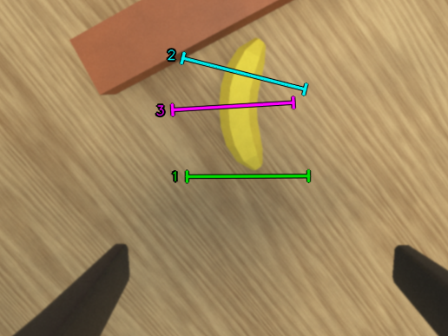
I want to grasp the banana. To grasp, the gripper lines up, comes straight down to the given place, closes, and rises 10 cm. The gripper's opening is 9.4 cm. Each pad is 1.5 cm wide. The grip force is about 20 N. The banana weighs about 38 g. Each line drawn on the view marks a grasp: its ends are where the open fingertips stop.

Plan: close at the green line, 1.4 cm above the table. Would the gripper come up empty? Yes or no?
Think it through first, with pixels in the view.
Open fingertips: (187, 176) and (308, 176)
Way in: clear.
Between the pads: nothing. They close 0.1 cm to the side of it.
Answer: Yes
